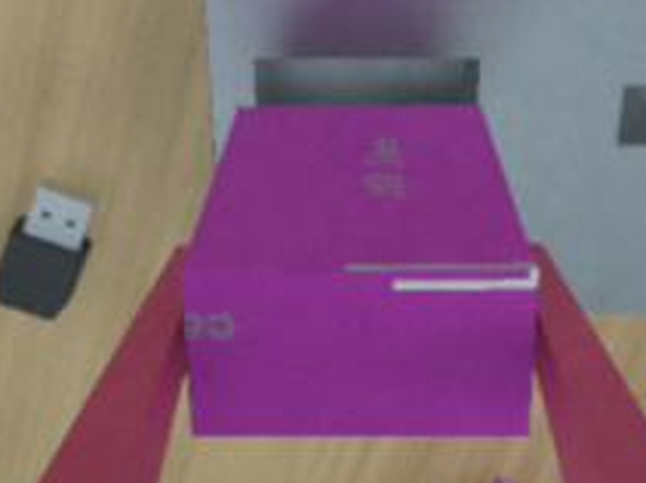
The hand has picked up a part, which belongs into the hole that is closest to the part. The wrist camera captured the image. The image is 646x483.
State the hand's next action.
Swing the part's back end 8° away from the camera, pivoting on its leading end. Move the part 1.2 mm right and 0.6 mm away from the camera. Then push it straight in.

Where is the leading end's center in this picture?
[359, 166]

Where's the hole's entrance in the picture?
[366, 114]

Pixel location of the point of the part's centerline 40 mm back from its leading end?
[359, 311]

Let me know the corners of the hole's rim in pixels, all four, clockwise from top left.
[252, 58], [480, 58], [474, 168], [257, 167]

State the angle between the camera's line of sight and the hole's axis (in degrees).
29°

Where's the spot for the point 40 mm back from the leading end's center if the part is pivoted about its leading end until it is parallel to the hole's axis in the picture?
[360, 350]

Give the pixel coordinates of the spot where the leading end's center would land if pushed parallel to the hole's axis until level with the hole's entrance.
[359, 111]
